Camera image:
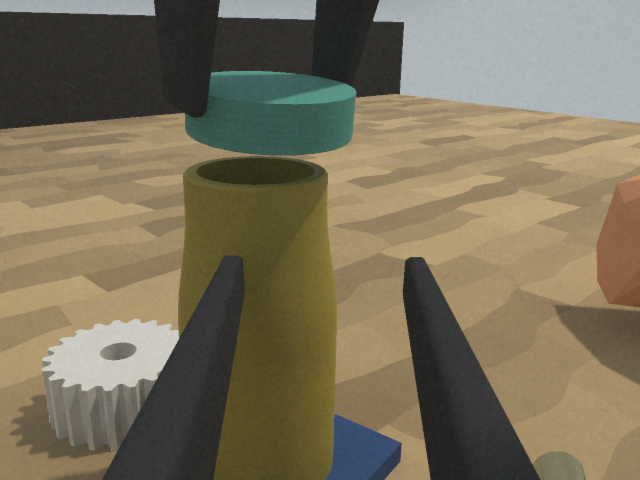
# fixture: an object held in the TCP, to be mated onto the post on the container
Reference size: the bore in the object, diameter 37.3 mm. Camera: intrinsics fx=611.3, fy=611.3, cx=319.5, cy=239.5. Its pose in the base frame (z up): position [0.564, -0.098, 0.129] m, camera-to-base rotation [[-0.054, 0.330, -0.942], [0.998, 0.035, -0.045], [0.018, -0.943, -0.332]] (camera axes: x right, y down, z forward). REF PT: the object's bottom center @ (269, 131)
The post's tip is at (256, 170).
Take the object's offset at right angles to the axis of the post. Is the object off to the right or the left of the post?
It's off to the right.
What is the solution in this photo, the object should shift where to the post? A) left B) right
A
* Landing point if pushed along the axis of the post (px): (270, 170)
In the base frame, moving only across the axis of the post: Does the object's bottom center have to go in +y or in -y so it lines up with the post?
-y
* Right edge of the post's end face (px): (324, 170)
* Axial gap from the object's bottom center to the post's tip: 9.6 mm
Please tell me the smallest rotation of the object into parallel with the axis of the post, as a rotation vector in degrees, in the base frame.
[3, -5, 0]
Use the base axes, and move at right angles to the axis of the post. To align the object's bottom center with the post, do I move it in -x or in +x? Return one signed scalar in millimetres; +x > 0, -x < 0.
0.4
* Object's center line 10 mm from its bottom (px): (271, 90)
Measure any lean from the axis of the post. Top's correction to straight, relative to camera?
5° away from the camera.
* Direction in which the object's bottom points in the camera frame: [-0.07, 0.91, 0.41]
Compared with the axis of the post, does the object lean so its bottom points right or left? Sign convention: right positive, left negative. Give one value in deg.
-2
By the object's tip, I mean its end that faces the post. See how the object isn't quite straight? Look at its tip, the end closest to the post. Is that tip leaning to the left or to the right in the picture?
Left
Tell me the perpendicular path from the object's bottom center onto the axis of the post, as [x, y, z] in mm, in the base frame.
[0.4, -3.5, 0.0]
